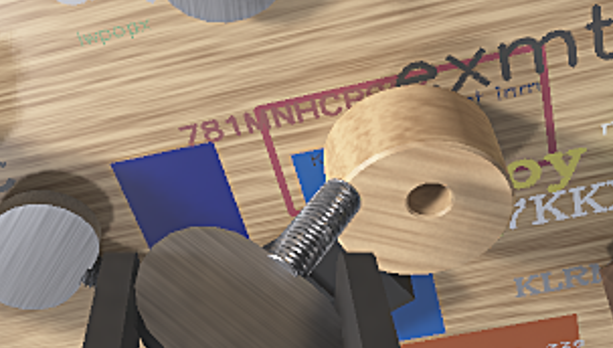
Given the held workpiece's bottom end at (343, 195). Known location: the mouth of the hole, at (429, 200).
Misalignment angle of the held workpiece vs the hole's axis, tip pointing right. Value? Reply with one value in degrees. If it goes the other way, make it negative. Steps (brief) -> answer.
Tip at (343, 195)
30 mm back along its center line: (253, 305)
If it were straight, that would be at (362, 329)
The difference has a component of 104.3 px left
At about 6.33 px/mm, that's 104.3 / 6.33 = 16.5 mm
Its back end leans asin(16.5 / 30) = 33° that way, so its tip points right
Answer: 33

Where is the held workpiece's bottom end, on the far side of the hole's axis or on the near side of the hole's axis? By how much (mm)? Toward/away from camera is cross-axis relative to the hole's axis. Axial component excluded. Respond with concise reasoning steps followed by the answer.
Tip at (343, 195), hole at (429, 200)
Gap along the axis ≈ 14.0 mm
Pushed straight in, it lands at (335, 145)
Its miss has a component of 71.7 px to the near side
Scale that way ≈ 3.77 px/mm
Offset = 71.7 / 3.77 = 19.0 mm
Answer: 19.0 mm to the near side

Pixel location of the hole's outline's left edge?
(408, 204)

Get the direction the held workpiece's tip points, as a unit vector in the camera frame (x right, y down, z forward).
[0.56, -0.48, 0.67]

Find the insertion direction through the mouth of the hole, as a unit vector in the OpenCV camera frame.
[0.00, -0.57, 0.82]

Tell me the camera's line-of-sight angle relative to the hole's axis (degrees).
45

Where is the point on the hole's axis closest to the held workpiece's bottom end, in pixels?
(443, 252)
